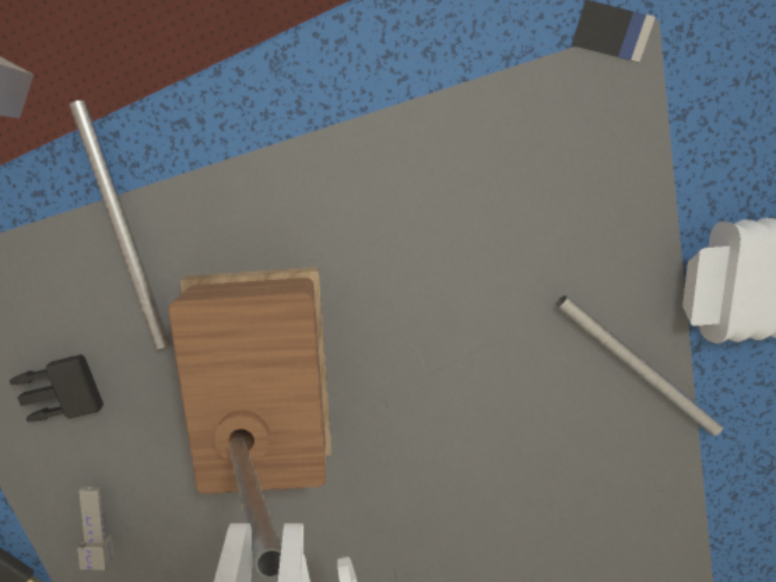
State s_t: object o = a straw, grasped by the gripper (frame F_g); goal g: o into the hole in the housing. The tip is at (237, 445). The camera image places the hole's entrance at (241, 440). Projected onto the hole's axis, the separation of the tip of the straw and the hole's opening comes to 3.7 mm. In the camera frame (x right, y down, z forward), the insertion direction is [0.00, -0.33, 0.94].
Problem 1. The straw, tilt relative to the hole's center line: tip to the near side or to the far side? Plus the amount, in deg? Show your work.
Tip at (237, 445)
50 mm back along its center line: (247, 480)
If it were straight, that would be at (218, 508)
The difference has a component of 31.4 px to the near side
At about 2.43 px/mm, that's 31.4 / 2.43 = 12.9 mm
Its rear end leans asin(12.9 / 50) = 15° that way, so its tip points to the far side
Answer: Far side, 15°
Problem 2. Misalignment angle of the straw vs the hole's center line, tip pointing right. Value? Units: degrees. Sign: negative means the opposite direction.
-8
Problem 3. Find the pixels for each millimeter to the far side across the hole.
2.0
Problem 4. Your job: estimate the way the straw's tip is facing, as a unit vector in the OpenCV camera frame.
[-0.22, -0.13, 0.97]
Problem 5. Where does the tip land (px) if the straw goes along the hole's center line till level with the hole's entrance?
(238, 442)
